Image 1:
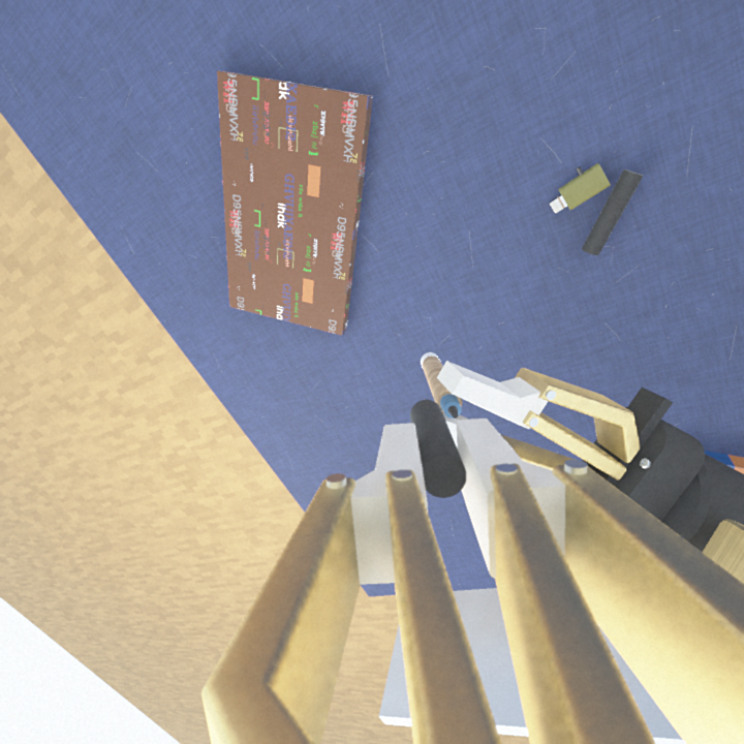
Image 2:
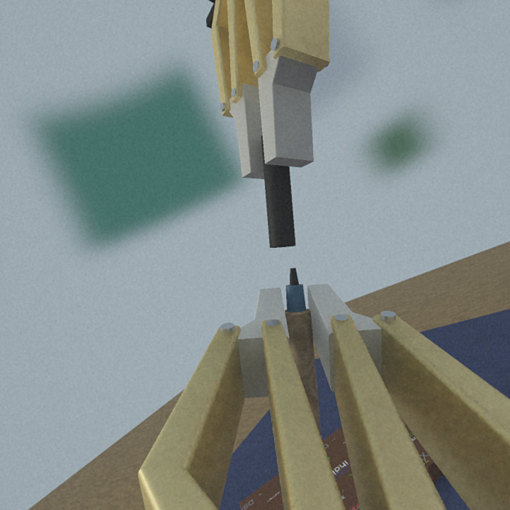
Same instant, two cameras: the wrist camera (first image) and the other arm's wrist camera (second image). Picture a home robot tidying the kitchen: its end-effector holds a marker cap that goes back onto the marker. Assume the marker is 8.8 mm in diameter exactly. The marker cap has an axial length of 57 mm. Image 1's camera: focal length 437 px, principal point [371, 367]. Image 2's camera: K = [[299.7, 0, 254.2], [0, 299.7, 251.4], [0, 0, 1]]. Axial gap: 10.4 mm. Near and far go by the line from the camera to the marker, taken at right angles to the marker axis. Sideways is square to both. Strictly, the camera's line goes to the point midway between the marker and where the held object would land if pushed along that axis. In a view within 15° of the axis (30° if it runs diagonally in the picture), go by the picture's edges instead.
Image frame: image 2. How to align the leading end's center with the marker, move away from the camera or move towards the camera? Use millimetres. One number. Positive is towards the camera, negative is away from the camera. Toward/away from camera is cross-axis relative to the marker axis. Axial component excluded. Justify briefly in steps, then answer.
Image 2: leading end at [282, 246], marker at [292, 268]
Image 1: leading end at [426, 414], marker at [455, 415]
Let g be the gap along the axis, d the offset away from image 2's camera, and s the offset to the right in image 2
s ≈ -3.9 mm
In image 2 it looks 11.0 mm out along the axis: 1.0 g + 0.04 d = 11.0
In image 1 it looks -5.1 mm out along the axis: 0.35 g - 0.79 d - 0.51 s = -5.1
Solving: g = 10.5 mm, d = 13.6 mm
So: 13.6
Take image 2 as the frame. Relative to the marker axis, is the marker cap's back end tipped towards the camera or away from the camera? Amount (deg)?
0°
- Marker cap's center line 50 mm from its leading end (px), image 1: [440, 466]
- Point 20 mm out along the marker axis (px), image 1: [462, 431]
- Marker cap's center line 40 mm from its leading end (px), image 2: [276, 168]
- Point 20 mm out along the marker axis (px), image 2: [289, 224]
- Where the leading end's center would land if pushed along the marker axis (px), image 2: [284, 267]
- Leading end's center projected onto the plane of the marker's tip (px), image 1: [424, 407]
